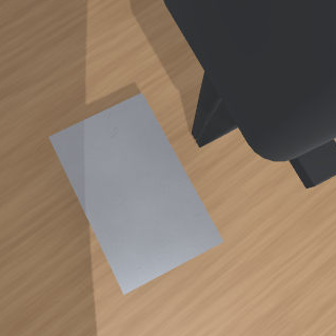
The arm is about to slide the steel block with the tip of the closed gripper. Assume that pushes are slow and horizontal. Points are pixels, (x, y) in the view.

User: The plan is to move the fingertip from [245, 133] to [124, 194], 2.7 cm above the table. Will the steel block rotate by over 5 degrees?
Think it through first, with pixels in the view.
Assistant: In the view, it goes mostly left.
The center of mass is at [133, 192].
The push's line passes through the center of mass.
Pushing left, through the center of mass, slides it with almost no turn.
Answer: No.
